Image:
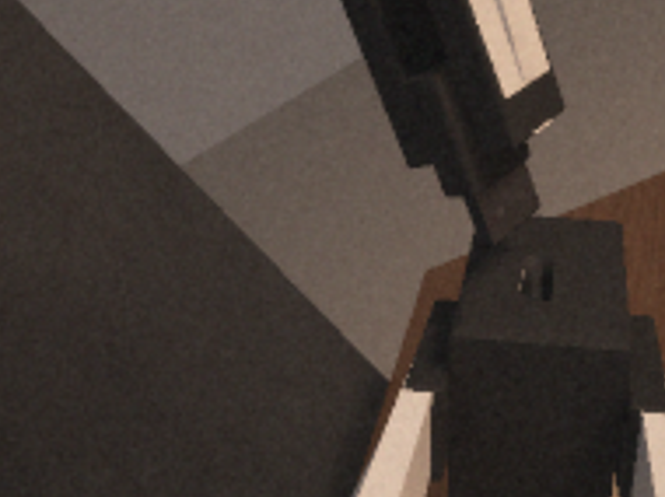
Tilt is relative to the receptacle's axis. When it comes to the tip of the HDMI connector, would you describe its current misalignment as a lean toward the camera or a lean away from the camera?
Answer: Toward
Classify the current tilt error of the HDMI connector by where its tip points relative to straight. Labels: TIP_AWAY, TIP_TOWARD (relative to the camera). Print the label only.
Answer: TIP_TOWARD
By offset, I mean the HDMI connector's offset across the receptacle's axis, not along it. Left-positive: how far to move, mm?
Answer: -5.2 mm
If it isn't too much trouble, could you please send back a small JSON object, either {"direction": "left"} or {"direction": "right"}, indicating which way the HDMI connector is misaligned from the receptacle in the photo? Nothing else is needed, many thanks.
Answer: {"direction": "left"}
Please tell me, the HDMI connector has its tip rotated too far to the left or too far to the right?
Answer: Too far to the right.
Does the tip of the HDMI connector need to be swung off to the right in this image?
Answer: No.
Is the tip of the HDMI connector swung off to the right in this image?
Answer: Yes.
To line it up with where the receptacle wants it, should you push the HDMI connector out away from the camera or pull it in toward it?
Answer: Pull in
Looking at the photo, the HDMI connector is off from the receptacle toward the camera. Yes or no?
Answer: No
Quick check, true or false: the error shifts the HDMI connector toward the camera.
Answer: False
